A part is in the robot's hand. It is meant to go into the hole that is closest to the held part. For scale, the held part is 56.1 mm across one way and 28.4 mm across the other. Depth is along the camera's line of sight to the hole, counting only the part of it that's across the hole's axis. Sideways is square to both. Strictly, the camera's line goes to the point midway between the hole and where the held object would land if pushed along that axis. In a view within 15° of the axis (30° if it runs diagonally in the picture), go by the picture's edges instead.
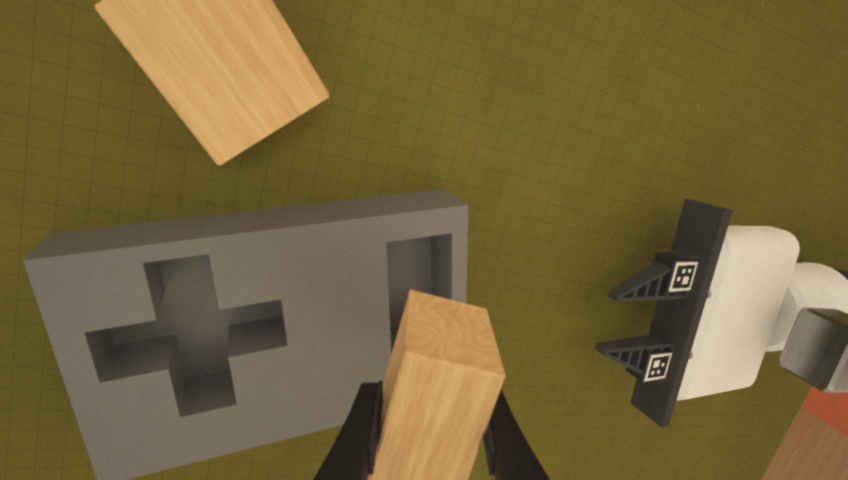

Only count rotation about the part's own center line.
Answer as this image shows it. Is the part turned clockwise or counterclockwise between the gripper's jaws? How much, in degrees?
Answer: 15° clockwise
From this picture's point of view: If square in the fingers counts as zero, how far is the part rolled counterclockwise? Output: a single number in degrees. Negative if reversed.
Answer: -15
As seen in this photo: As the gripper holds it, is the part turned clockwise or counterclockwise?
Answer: clockwise
